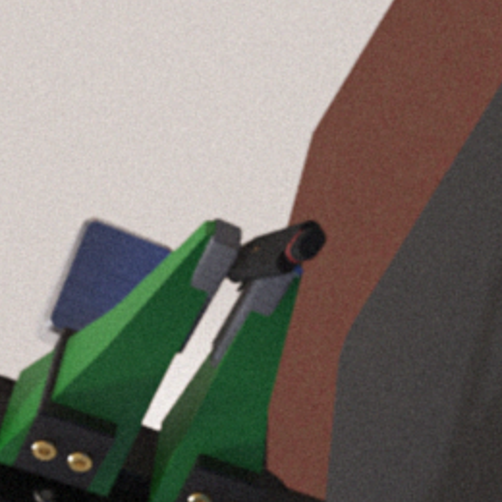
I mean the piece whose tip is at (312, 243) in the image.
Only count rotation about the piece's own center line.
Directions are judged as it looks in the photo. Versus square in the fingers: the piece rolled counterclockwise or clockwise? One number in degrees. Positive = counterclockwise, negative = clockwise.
-17
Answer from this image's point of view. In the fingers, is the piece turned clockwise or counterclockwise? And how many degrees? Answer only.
Clockwise, 17 degrees
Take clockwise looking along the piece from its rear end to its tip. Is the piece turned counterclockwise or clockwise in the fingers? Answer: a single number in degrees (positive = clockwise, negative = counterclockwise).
-17
